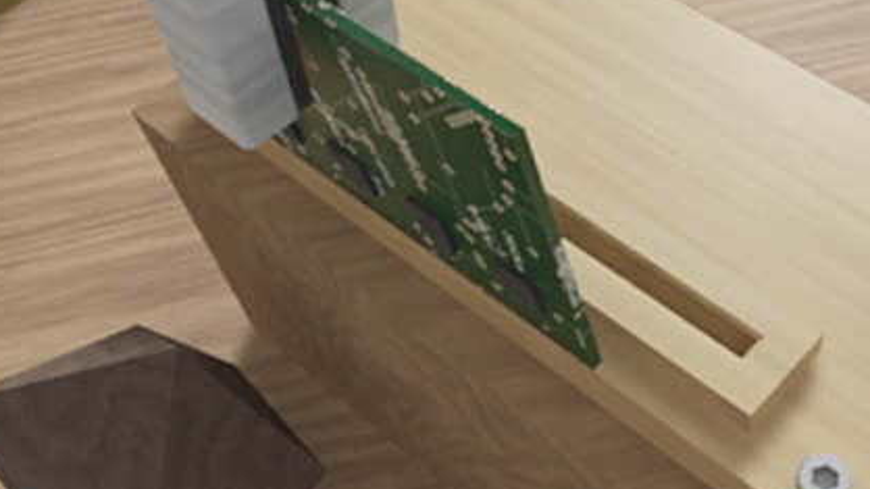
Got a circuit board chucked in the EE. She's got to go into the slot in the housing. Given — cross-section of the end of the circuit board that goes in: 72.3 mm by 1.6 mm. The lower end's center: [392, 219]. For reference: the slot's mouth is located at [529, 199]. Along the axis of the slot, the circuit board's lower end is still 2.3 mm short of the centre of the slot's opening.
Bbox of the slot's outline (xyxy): [336, 68, 759, 357]
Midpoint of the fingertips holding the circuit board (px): [297, 72]
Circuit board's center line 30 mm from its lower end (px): [310, 72]
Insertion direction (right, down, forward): [0.05, 0.54, 0.84]
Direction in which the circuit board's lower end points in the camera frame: [0.14, 0.46, 0.88]
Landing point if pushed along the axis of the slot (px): [395, 229]
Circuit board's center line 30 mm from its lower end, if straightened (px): [337, 52]

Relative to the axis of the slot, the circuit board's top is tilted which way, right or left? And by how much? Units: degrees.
Left, 6°

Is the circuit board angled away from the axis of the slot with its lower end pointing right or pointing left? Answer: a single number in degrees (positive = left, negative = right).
-6

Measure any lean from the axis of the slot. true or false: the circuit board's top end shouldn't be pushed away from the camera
false

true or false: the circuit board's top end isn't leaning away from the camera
true
